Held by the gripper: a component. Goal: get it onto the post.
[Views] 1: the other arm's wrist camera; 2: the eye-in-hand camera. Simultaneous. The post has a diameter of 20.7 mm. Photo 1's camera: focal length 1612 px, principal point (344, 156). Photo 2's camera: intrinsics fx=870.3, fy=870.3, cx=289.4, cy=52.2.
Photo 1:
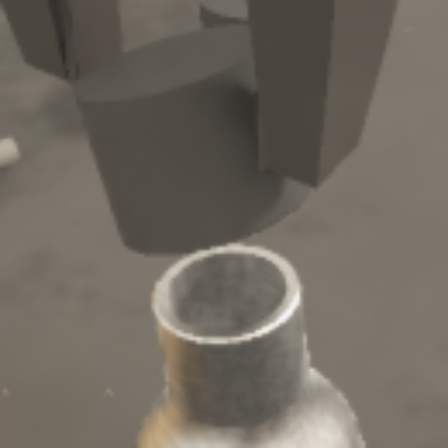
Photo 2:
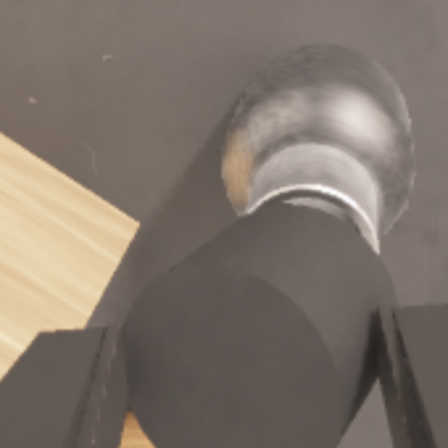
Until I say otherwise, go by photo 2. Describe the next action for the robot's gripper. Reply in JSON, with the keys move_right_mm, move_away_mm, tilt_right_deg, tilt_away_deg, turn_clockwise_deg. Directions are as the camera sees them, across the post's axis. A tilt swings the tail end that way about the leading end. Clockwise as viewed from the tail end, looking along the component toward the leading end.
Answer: {"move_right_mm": 0.0, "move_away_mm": 0.2, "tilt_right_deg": 19, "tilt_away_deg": 4, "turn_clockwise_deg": 0}
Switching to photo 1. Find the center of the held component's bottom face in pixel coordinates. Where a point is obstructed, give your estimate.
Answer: (216, 211)
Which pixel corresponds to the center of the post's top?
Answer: (226, 290)
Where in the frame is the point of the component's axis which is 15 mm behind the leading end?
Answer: (184, 107)
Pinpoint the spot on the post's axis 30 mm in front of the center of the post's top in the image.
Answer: (202, 110)
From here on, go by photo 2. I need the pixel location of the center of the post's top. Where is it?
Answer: (306, 252)
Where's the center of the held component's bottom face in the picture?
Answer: (300, 302)
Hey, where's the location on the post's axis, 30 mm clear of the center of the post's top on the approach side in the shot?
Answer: (290, 383)
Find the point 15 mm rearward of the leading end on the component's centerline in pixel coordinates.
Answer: (250, 355)
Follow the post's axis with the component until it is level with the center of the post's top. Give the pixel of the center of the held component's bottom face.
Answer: (306, 250)
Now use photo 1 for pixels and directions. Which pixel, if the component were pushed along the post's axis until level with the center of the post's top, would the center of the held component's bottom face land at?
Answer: (227, 289)
